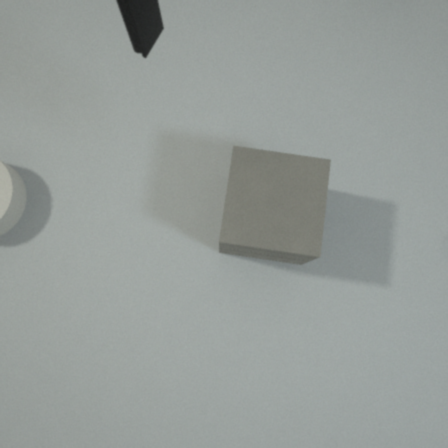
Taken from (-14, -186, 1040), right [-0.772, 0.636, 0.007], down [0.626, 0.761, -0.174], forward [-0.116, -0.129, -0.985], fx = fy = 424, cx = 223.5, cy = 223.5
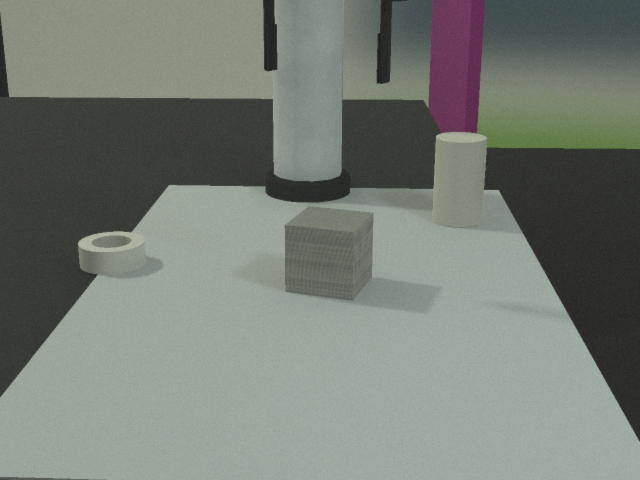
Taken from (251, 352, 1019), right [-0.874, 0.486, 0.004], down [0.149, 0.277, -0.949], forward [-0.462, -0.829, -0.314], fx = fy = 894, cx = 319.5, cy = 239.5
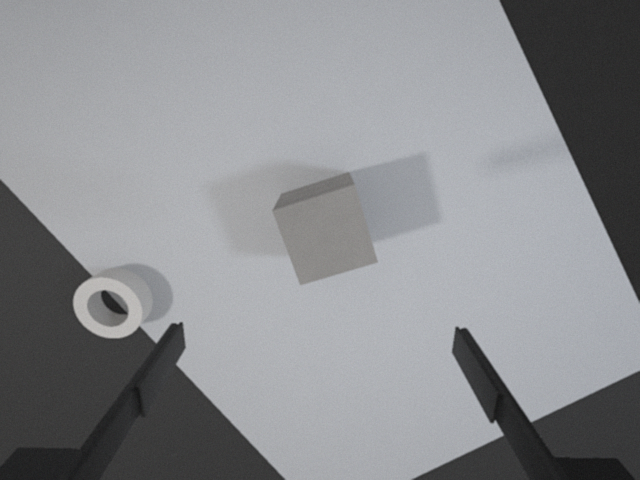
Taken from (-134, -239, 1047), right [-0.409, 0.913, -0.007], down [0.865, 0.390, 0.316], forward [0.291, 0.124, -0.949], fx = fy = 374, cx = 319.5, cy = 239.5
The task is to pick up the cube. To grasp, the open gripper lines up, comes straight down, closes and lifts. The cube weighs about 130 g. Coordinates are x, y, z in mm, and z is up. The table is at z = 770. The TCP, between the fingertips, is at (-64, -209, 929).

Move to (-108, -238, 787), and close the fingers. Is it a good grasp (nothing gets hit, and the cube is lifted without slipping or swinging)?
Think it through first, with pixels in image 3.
Open fingertips: (235, 152) and (378, 154)
Their height above the table: 17 mm
Way in: clear.
Between the pads: nothing. They close 9 mm to the side of it.
Answer: No.

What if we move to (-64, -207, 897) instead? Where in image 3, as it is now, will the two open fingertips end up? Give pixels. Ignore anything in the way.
(213, 295) and (431, 298)

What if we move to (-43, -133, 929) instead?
(348, 443) and (589, 447)

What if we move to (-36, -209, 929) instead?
(162, 394) and (414, 398)

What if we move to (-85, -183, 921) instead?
(274, 303) and (533, 307)

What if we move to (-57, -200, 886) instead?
(228, 302) and (430, 306)
